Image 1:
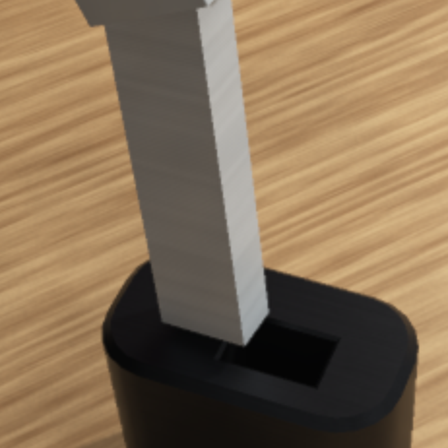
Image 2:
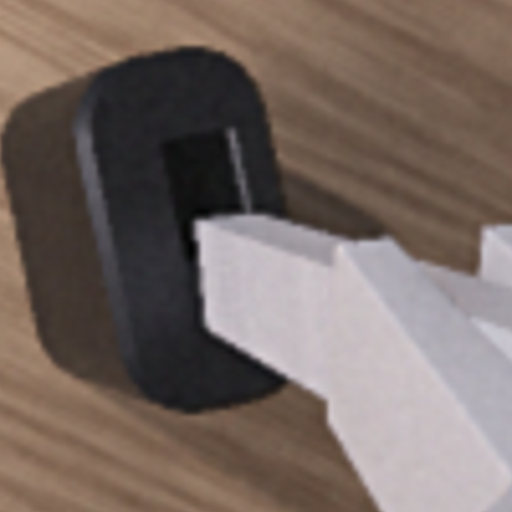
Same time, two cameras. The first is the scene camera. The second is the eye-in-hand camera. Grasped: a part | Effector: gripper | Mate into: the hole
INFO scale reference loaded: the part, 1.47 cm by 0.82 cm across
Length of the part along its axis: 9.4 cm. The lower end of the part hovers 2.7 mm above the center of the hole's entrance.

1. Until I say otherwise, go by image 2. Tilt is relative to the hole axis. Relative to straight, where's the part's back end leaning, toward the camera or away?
It's leaning toward the camera.
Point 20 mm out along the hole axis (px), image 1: [272, 264]

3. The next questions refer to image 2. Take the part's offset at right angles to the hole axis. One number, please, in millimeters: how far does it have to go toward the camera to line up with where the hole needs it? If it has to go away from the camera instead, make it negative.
+1.8 mm

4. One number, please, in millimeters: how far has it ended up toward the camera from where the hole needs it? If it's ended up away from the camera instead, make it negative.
-1.8 mm
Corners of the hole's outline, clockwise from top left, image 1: [242, 312], [336, 339], [314, 385], [218, 357]
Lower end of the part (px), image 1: [215, 318]
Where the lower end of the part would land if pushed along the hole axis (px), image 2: [223, 269]
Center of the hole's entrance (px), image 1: [277, 348]
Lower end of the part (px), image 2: [231, 270]
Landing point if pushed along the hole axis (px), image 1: [216, 329]
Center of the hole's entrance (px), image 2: [208, 194]
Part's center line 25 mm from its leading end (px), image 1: [195, 193]
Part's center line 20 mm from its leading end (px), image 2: [283, 293]

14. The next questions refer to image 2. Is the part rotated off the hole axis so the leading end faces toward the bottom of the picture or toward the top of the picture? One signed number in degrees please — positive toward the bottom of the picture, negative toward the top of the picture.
-6

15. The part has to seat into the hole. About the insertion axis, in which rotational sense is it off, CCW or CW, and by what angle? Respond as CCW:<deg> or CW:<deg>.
CW:5

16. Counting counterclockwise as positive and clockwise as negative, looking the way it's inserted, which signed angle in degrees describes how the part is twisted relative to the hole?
-5°
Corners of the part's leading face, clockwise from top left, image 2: [195, 220], [256, 213], [266, 320], [206, 327]

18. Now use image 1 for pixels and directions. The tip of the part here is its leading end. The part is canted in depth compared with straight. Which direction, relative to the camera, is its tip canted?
Toward the camera

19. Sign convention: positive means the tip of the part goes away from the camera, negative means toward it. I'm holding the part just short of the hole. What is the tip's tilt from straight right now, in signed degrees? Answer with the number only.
-8
